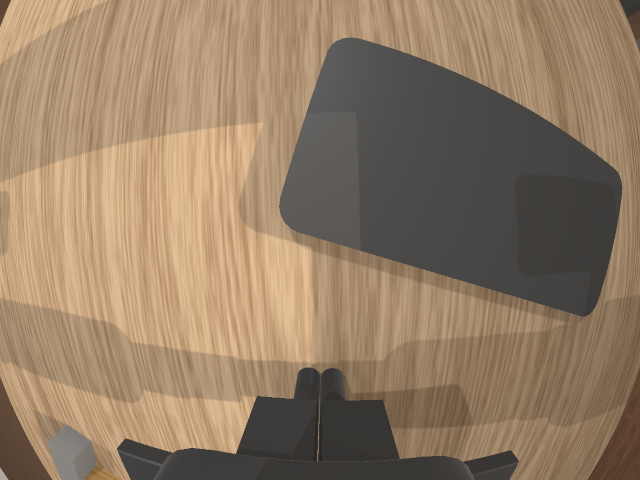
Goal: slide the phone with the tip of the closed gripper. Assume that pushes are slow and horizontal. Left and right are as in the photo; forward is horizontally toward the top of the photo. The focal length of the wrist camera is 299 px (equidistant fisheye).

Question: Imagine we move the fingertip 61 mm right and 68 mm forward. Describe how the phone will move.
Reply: It slides along with almost no turn.

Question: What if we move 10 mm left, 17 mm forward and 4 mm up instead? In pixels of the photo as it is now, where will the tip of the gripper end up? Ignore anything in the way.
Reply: [294, 353]

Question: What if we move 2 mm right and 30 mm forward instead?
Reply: [326, 321]

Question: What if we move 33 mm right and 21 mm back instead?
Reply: [391, 419]
